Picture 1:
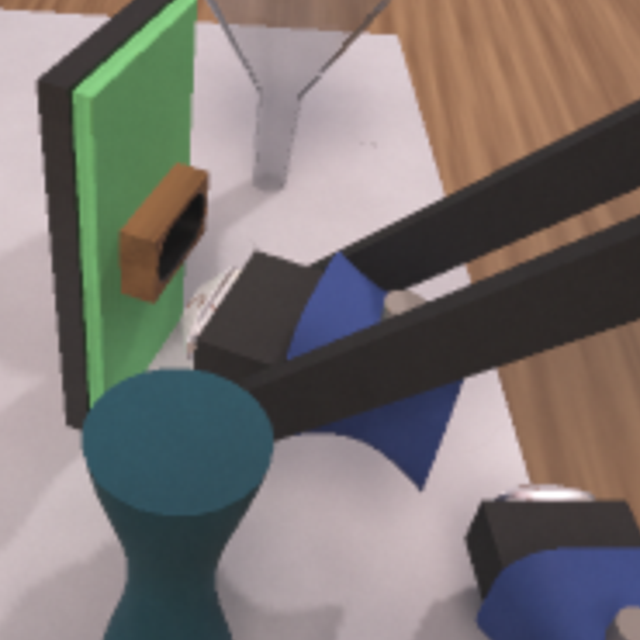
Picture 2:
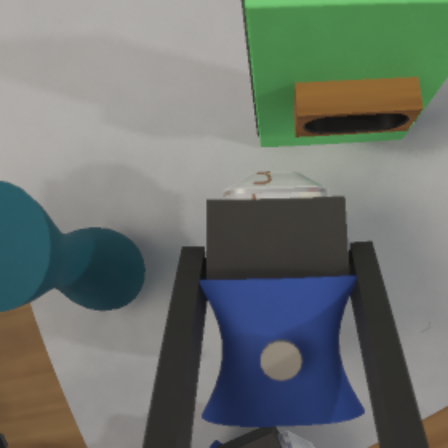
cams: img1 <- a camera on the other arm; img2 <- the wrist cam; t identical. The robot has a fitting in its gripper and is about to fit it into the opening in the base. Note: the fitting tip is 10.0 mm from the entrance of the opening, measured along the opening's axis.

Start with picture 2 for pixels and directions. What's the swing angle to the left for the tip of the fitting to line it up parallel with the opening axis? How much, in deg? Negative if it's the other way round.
1.2
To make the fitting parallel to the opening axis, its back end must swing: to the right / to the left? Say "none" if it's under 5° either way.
none
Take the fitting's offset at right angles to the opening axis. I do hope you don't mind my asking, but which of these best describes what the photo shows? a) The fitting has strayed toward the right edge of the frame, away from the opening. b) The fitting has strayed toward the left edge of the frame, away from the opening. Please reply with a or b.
b
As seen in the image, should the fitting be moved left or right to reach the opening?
Right
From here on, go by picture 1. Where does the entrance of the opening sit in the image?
(182,236)
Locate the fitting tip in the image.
(192,306)
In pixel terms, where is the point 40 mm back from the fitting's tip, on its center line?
(401,377)
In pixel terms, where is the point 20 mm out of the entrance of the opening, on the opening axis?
(276,264)
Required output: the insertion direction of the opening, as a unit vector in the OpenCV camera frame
[-0.93, -0.31, 0.23]
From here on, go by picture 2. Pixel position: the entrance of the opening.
(356,124)
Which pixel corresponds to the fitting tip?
(274,174)
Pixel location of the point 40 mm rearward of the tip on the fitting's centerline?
(281,364)
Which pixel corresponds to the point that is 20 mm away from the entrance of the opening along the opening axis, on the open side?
(365,214)
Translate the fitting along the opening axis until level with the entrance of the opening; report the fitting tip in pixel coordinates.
(272,129)
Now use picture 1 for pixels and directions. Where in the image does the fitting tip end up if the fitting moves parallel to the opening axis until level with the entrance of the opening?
(143,291)
